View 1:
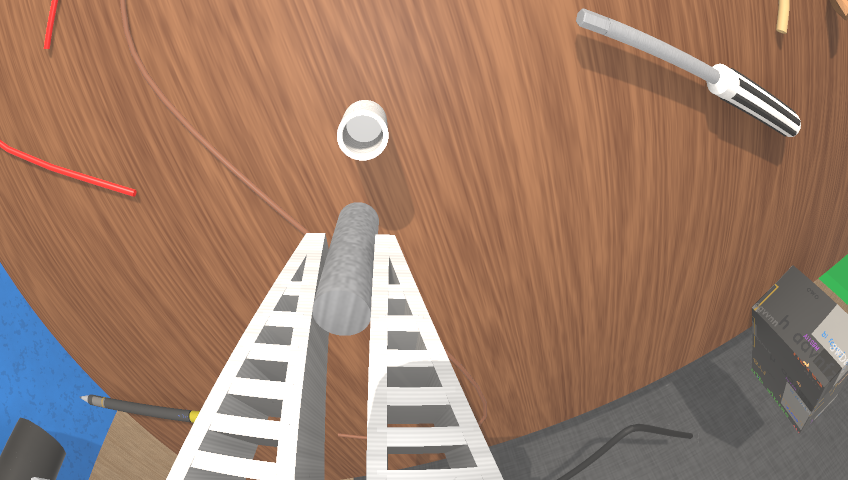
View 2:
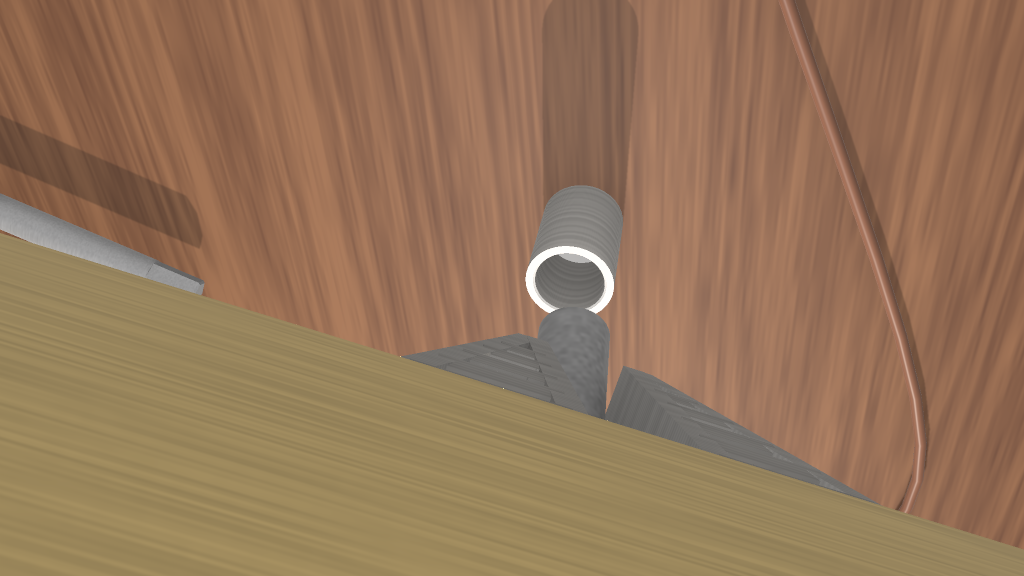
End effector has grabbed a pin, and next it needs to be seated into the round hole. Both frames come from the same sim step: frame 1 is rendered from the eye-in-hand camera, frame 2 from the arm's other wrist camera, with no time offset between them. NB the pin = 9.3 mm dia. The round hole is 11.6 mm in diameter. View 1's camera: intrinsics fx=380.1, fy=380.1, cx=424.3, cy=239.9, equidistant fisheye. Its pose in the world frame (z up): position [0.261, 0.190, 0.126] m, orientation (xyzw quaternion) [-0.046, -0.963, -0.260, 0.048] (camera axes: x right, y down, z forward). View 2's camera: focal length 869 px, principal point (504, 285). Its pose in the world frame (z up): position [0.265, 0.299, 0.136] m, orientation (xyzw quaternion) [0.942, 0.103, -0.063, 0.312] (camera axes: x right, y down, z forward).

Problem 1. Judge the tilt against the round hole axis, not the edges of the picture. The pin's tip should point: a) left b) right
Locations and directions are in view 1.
a
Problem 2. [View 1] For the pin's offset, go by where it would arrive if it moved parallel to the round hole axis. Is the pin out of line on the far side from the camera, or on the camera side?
On the far side from the camera, 12.5 mm.
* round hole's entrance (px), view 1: (362, 136)
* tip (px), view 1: (358, 221)
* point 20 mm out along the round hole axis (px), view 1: (359, 156)
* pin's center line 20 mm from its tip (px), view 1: (349, 270)
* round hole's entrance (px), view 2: (569, 283)
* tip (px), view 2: (573, 335)
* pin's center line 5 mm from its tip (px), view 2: (571, 360)
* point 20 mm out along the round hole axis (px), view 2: (552, 361)
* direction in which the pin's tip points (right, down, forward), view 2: [0.13, -0.60, 0.79]
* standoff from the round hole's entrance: 28.2 mm
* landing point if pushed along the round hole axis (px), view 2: (595, 222)
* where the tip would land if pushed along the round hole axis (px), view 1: (362, 177)
